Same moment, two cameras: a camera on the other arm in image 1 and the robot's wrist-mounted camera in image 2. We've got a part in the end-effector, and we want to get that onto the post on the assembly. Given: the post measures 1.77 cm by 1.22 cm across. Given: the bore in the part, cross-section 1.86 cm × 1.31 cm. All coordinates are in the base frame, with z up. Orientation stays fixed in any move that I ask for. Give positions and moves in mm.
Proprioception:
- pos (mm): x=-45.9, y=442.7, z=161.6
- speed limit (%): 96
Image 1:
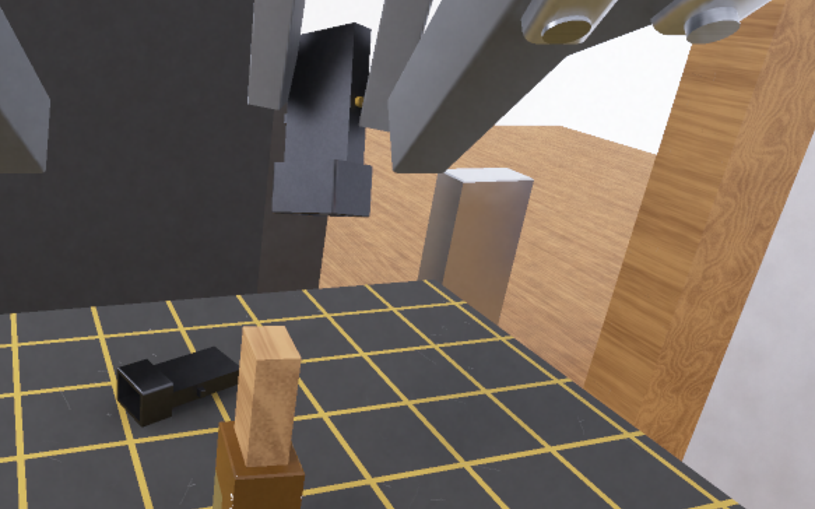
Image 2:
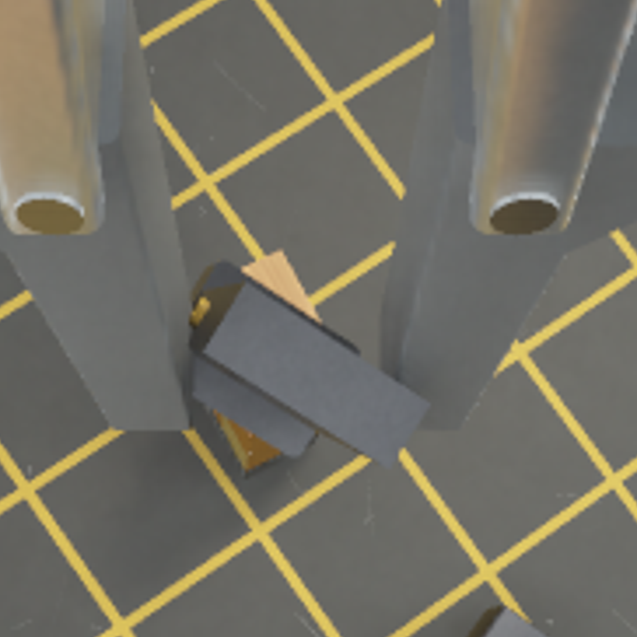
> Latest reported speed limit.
96%
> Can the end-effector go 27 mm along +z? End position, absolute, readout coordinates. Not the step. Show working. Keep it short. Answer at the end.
Now at x=-45.9, y=442.7, z=161.6
Move by x=0.0, y=0.0, z=27.0
x: -45.9 + 0.0 = -45.9
y: 442.7 + 0.0 = 442.7
z: 161.6 + 27.0 = 188.6
So: x=-45.9, y=442.7, z=188.6
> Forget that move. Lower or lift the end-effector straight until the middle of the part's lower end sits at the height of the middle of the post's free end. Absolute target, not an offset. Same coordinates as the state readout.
x=-45.9, y=442.7, z=129.6
